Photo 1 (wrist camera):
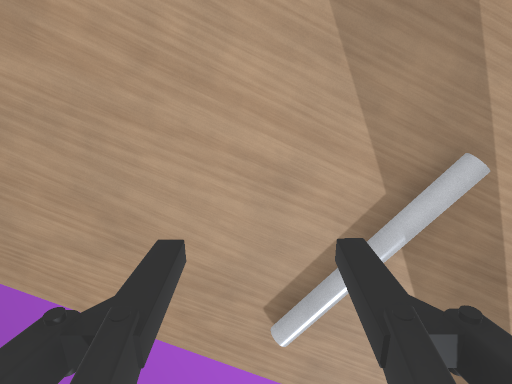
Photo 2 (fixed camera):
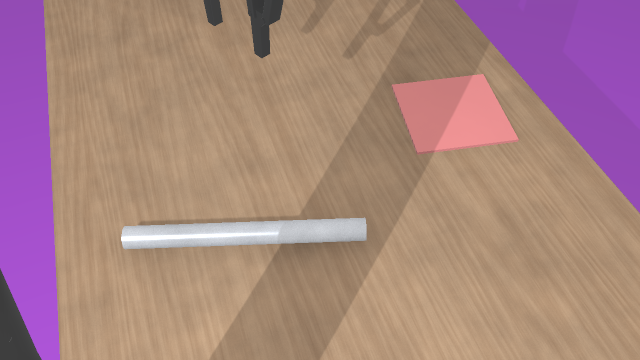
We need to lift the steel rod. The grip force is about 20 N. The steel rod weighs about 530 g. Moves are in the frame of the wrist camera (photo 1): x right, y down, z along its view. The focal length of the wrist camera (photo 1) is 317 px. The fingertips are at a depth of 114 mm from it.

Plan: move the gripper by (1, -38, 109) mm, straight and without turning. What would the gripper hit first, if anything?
Nothing

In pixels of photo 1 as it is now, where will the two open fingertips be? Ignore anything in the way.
(221, 167) and (298, 167)

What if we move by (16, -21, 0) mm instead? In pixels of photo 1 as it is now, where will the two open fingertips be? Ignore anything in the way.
(229, 192) and (380, 191)

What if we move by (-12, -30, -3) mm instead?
(148, 166) and (303, 164)
